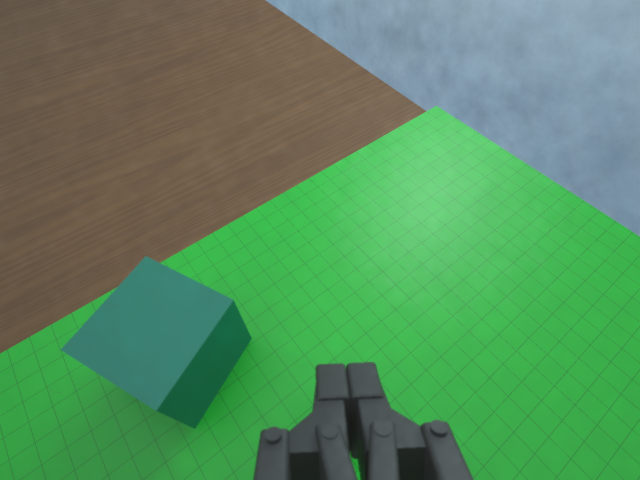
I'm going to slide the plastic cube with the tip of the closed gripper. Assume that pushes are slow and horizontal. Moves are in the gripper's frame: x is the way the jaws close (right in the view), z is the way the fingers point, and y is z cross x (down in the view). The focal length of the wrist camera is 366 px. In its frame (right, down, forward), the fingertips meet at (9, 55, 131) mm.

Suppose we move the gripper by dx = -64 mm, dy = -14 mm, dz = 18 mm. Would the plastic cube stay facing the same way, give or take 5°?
Yes.

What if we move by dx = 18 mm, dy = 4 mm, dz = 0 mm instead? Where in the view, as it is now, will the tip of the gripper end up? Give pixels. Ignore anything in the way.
(395, 399)

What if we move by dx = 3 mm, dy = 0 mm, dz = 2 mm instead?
(352, 388)

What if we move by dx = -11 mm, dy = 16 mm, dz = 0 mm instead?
(316, 429)

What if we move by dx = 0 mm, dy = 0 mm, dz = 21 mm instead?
(341, 356)

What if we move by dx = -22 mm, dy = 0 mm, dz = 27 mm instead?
(287, 349)

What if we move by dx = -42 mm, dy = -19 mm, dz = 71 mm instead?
(252, 269)
